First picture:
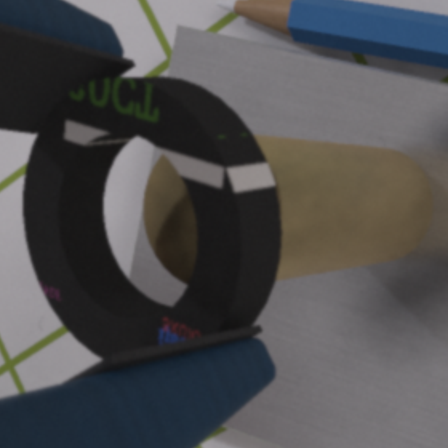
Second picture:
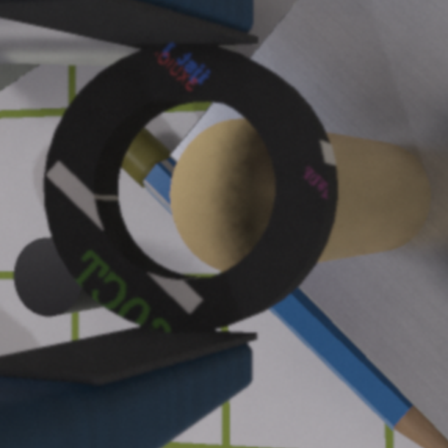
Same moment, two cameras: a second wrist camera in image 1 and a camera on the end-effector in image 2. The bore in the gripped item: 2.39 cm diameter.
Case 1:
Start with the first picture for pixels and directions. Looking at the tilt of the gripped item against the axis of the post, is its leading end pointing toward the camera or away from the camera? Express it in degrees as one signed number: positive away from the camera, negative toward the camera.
-9
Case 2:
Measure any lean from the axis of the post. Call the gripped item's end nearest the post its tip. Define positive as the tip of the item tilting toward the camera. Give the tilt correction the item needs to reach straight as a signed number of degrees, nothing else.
-9
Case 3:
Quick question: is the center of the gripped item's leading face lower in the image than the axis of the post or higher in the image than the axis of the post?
Lower
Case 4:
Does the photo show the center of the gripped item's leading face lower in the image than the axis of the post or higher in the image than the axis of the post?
Lower
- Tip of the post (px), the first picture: (210, 211)
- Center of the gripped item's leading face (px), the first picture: (169, 219)
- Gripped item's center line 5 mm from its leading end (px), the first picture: (142, 224)
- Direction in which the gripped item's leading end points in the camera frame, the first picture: [0.51, -0.15, 0.85]
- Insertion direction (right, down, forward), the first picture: [0.37, -0.05, 0.93]
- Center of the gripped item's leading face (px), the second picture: (203, 189)
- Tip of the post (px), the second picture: (240, 196)
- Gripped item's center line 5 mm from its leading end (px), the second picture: (191, 188)
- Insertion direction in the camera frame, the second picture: [0.26, -0.01, 0.97]
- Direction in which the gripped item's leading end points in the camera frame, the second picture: [0.08, 0.01, 1.00]
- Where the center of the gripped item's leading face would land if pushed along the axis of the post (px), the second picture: (240, 189)
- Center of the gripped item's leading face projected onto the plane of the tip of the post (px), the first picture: (213, 217)
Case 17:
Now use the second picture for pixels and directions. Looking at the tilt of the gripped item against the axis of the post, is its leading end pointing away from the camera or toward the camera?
Away
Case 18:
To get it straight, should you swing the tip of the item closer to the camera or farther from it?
closer
